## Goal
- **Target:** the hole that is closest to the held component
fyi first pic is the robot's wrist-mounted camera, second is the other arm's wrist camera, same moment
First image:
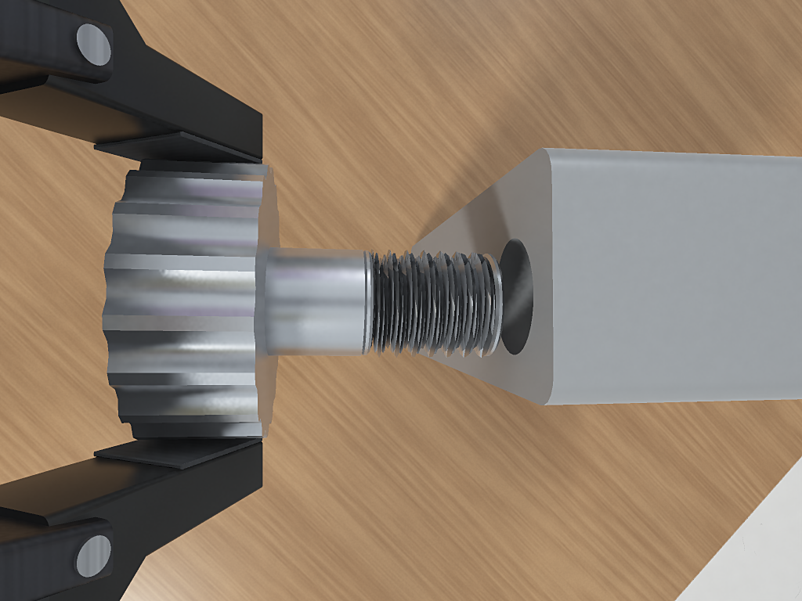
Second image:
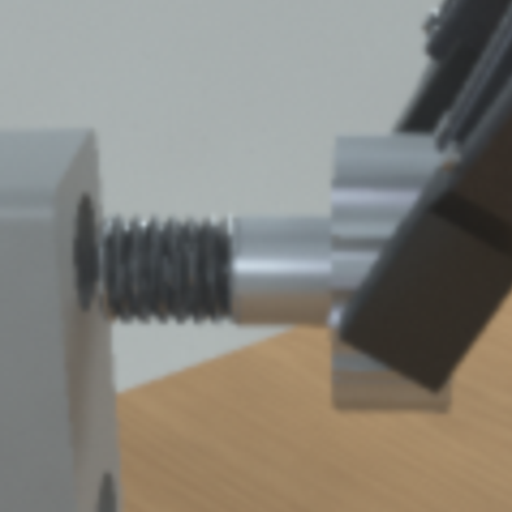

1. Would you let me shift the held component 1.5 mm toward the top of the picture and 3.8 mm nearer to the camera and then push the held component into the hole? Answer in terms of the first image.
Yes. It's already straight, so go ahead.
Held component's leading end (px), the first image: [490, 304]
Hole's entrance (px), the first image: [512, 296]
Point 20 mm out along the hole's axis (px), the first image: [404, 296]
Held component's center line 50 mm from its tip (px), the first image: [215, 300]
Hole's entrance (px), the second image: [85, 252]
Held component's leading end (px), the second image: [106, 269]
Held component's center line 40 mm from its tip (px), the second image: [334, 271]
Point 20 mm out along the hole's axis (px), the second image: [199, 252]
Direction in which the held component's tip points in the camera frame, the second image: [-0.96, -0.02, 0.28]
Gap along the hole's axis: 3.2 mm
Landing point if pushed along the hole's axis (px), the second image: [89, 269]
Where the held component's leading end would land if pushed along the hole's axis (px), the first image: [506, 304]
